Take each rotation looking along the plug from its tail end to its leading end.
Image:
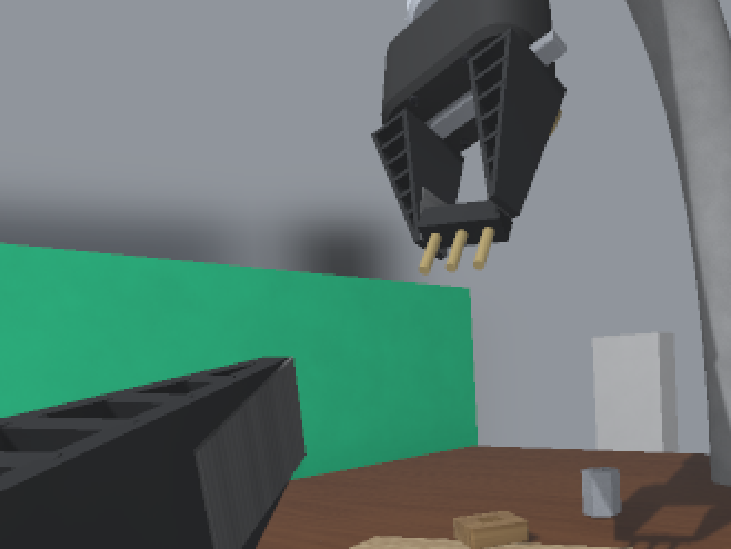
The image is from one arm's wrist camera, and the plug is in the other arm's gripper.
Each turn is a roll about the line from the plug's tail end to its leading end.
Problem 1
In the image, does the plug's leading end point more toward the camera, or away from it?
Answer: Toward

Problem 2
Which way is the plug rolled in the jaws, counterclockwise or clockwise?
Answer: Counterclockwise
